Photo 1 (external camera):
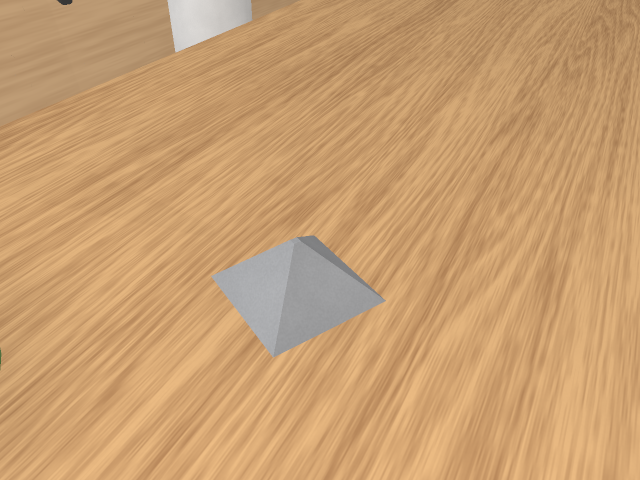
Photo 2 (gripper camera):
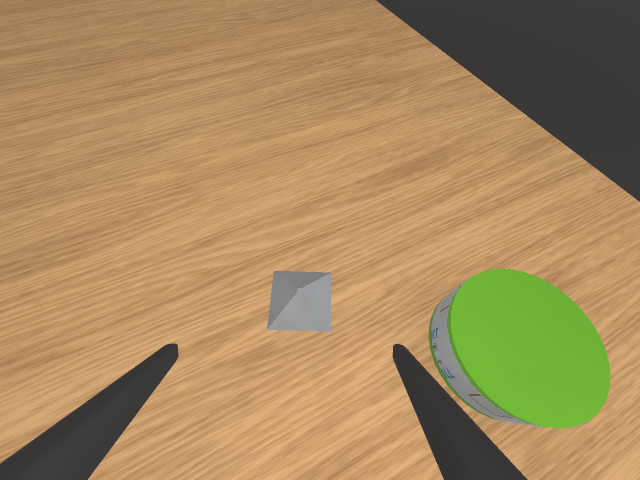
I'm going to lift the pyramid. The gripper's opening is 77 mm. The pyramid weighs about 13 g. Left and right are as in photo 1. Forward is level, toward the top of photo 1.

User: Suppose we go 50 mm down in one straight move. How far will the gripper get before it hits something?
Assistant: All the way
